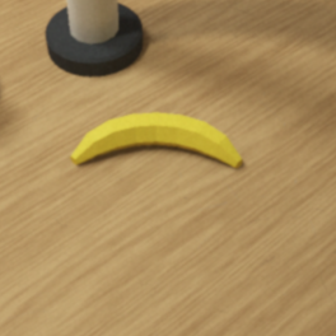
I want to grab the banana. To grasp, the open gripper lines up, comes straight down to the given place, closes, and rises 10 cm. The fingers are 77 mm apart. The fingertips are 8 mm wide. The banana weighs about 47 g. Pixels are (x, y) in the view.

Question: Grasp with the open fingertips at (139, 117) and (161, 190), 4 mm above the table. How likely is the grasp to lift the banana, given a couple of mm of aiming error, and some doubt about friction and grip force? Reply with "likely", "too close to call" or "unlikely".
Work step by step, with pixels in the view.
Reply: Way in: clear.
The fingers overlap it by 19 mm from their tips.
Width at the pads: 26 mm
Once gripped, the pads press on it head-on.
Weight: about 47 g
Center of mass: (156, 135), 11 mm horizontally from the middle of where it's gripped
The pads can hold that.
Answer: likely
